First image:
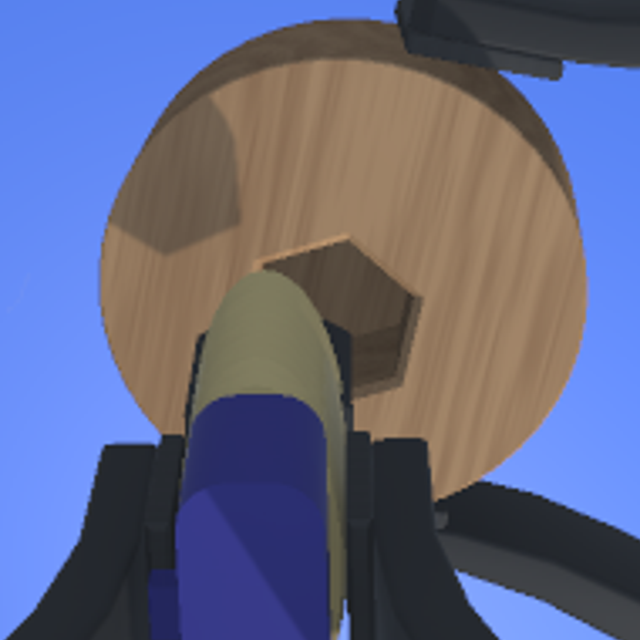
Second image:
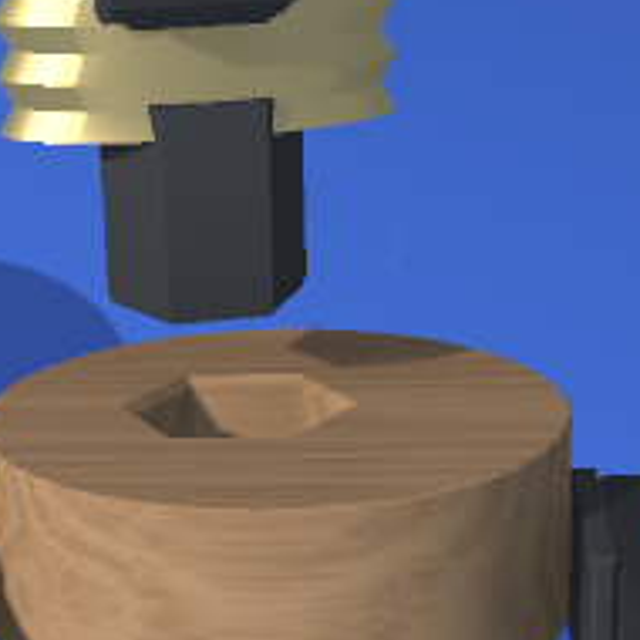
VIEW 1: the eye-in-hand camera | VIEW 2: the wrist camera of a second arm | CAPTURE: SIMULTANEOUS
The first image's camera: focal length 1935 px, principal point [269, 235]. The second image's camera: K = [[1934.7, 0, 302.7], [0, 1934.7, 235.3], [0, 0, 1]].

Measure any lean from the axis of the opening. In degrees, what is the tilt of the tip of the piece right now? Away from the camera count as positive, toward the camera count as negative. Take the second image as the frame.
+4°
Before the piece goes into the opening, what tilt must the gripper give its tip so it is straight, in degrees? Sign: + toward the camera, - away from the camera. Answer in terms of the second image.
+4°
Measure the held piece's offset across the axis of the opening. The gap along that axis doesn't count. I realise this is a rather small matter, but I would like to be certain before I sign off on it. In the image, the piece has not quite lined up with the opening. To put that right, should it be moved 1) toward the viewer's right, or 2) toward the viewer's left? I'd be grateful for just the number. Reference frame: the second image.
1
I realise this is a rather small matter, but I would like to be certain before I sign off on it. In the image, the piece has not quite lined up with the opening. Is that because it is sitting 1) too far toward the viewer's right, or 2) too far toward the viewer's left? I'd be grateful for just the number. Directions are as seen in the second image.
2
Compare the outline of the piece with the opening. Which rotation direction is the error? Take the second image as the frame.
Counterclockwise
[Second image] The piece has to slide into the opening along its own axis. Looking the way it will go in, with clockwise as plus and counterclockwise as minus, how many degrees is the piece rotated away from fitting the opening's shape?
-13°
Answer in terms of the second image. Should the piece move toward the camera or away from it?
toward
